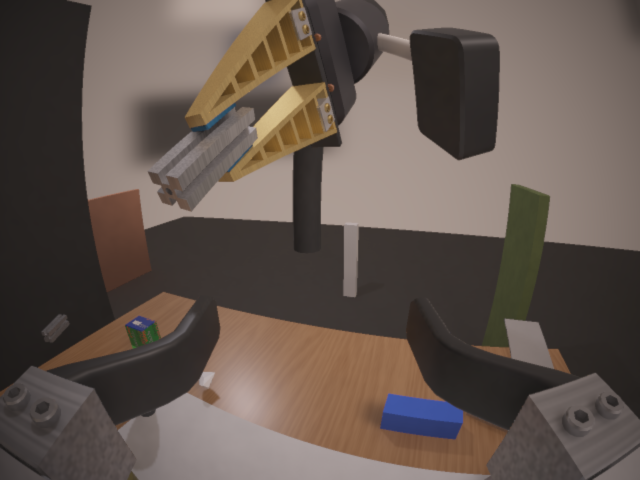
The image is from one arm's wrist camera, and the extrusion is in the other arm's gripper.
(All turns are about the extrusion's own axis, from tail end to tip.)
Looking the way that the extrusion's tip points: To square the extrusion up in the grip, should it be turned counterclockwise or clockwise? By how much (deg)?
clockwise, 14°
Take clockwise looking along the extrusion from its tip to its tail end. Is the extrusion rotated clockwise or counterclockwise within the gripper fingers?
clockwise
